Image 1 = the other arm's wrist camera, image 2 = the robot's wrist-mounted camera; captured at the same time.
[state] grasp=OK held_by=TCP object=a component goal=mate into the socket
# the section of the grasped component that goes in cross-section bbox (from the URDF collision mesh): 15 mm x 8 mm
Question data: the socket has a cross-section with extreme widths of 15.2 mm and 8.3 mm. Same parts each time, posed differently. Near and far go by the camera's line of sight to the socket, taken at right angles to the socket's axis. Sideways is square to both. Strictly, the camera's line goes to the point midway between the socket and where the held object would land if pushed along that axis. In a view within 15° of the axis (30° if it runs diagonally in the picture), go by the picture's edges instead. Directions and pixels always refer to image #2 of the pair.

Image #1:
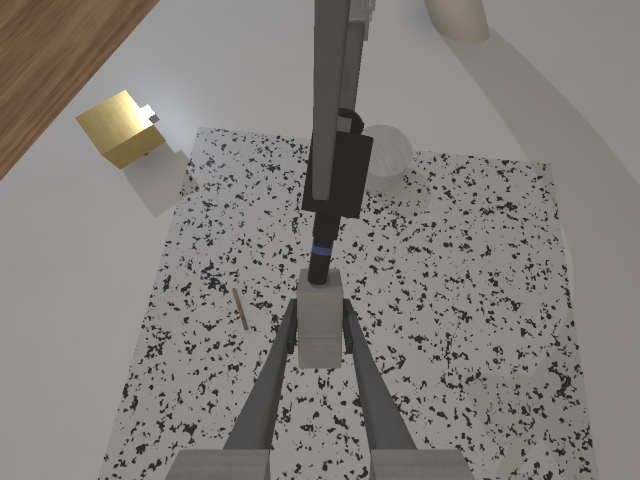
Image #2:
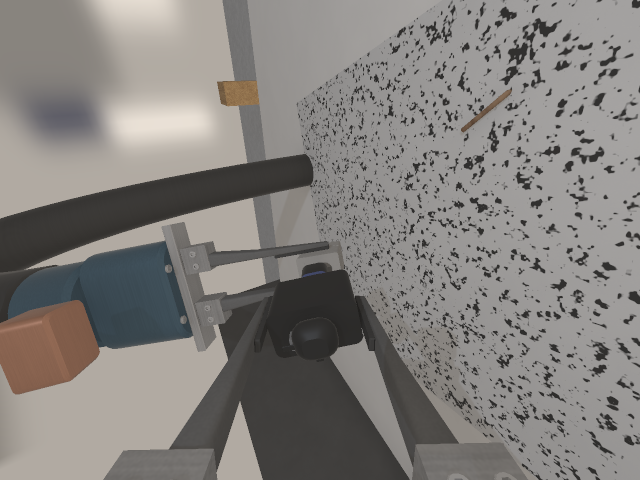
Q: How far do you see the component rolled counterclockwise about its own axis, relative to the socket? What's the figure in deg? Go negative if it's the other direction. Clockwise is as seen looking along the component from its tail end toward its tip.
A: 1.1
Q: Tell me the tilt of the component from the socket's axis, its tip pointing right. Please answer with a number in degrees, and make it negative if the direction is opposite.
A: -9.6
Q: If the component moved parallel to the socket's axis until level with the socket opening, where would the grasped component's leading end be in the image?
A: (315, 268)

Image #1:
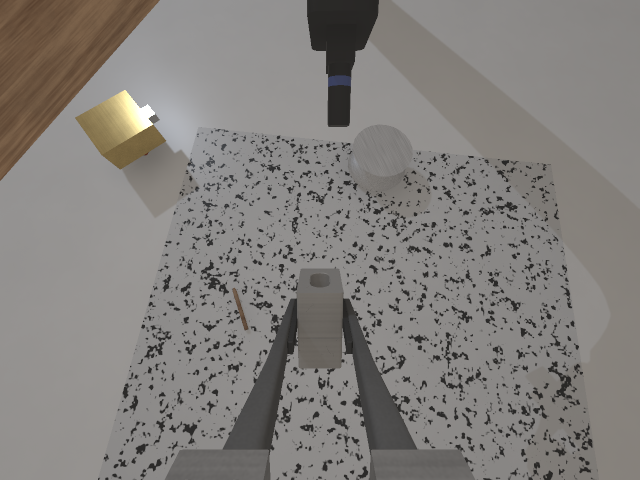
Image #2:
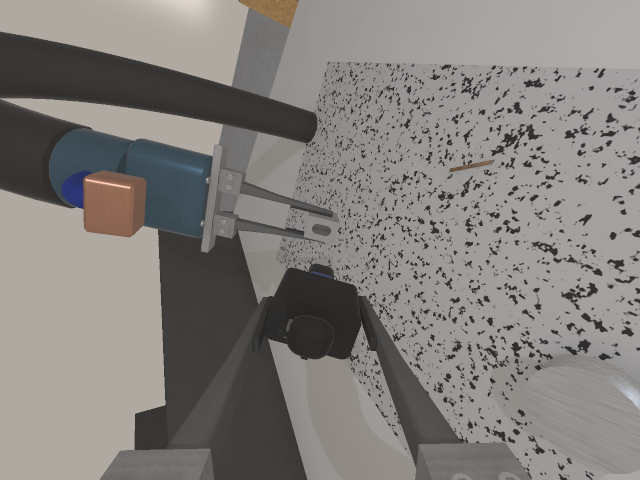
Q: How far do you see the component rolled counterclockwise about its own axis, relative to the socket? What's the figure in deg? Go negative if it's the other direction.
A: -0.9
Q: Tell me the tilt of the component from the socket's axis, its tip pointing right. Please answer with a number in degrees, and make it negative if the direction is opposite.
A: 3.7
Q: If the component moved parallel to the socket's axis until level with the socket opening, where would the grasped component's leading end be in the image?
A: (322, 238)

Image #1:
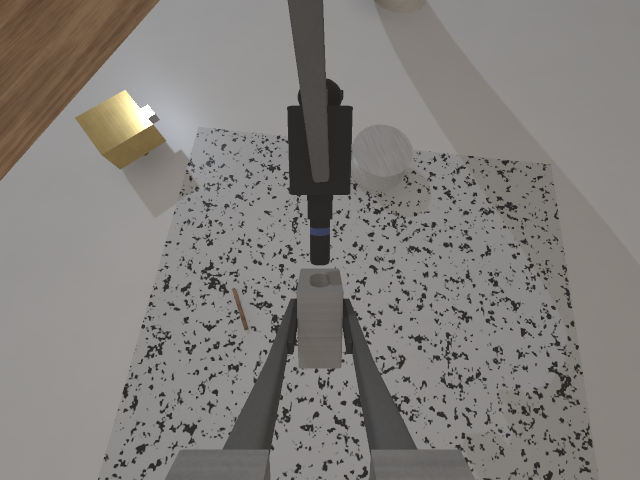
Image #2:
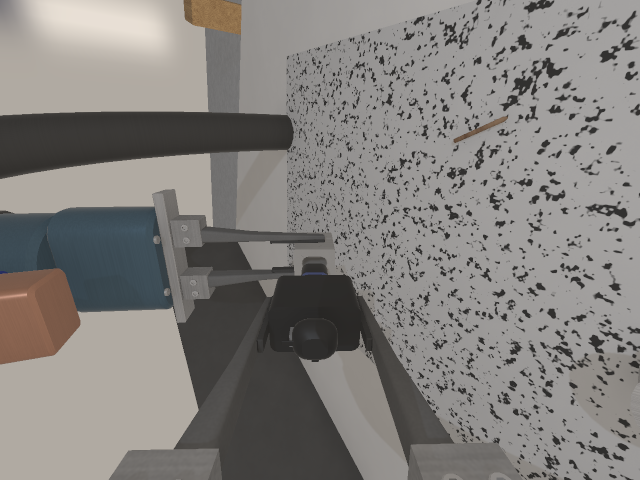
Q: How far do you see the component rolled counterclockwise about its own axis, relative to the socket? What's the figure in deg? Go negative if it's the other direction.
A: 0.0
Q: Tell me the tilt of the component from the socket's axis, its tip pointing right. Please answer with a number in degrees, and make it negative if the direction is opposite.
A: 0.0
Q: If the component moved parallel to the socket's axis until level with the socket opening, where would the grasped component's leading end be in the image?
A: (314, 263)

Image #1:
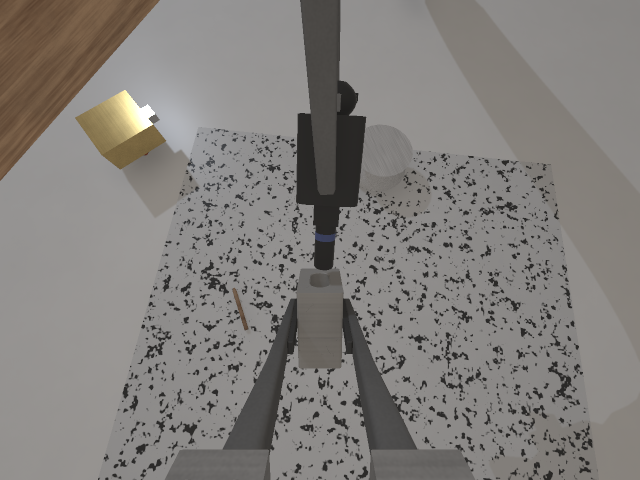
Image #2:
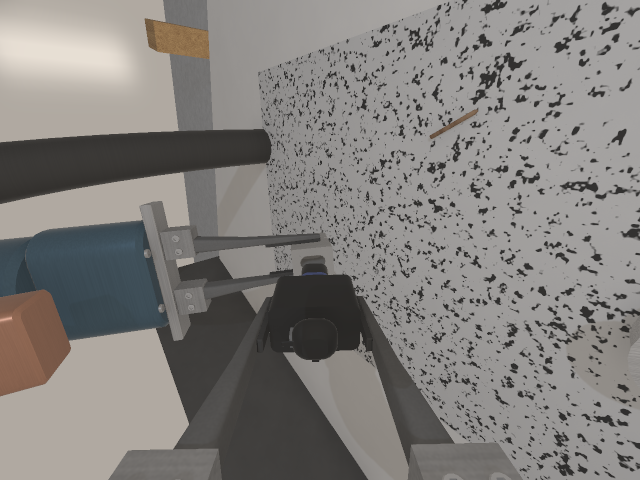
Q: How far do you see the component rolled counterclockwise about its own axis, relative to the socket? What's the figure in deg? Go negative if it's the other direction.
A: -2.7
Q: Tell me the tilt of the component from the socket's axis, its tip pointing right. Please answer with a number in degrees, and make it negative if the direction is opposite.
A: 5.7
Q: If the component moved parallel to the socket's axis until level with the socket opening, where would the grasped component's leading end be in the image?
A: (313, 264)

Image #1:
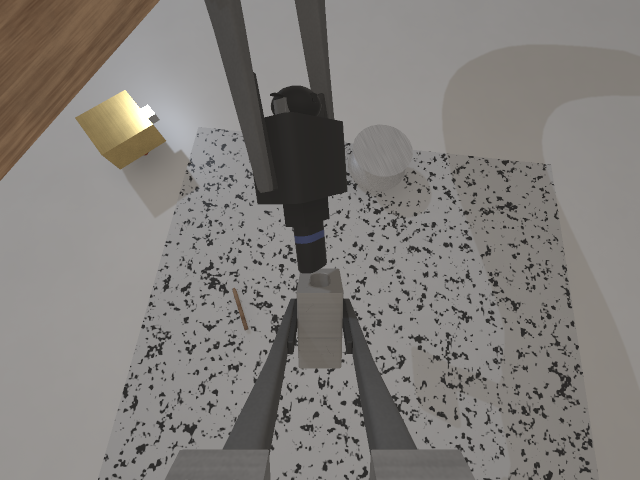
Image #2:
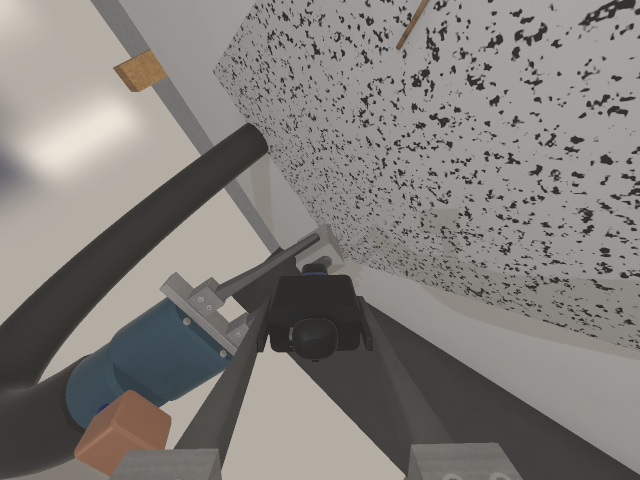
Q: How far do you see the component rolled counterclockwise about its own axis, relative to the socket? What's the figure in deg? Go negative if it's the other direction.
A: -32.9
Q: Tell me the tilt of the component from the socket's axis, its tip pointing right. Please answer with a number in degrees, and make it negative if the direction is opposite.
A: 1.5
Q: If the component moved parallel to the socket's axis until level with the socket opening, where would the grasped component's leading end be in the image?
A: (314, 264)
